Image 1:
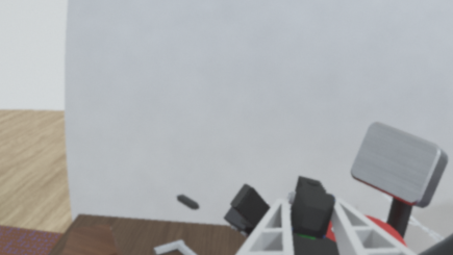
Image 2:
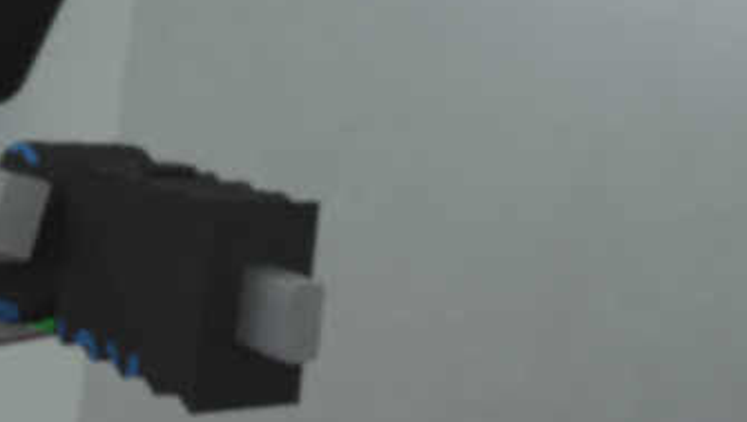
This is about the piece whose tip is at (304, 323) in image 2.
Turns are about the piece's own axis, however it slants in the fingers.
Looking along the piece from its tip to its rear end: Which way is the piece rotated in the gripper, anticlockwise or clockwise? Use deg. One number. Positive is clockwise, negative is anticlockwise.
-14.9
